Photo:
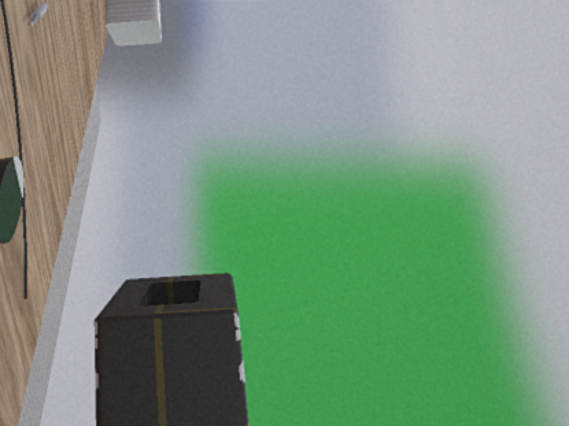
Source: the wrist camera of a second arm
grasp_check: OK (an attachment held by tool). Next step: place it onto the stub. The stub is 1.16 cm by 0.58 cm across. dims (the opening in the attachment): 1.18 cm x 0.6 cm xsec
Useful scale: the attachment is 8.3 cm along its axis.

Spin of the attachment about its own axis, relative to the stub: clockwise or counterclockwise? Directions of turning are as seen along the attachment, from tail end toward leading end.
counterclockwise
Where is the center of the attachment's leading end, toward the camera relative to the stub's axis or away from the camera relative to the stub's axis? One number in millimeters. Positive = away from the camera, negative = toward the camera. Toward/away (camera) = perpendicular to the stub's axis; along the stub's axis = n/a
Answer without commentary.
6
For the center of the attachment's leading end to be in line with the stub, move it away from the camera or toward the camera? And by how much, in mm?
toward, 6 mm
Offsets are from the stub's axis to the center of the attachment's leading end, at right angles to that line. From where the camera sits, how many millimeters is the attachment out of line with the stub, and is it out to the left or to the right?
3 mm, to the right
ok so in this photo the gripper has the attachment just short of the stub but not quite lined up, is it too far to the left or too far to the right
too far to the right
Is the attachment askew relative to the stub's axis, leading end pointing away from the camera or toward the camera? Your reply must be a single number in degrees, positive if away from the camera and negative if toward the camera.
0
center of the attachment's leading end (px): (172, 291)
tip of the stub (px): (135, 33)
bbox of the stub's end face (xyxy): [104, 19, 162, 46]
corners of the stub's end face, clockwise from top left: (104, 23), (158, 19), (162, 42), (116, 46)
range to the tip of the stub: 6.4 cm
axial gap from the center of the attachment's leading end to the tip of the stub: 27 mm
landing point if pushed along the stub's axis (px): (157, 44)
